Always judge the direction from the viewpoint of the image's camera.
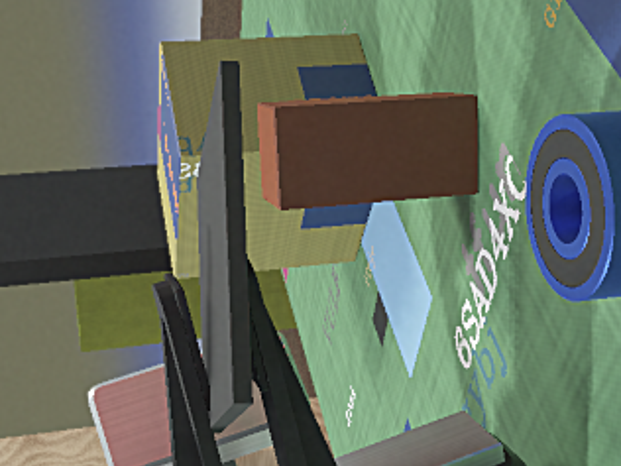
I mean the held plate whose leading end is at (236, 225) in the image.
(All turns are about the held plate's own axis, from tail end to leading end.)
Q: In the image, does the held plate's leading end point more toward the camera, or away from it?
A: Toward
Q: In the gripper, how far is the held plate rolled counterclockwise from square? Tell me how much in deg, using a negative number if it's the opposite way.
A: -17
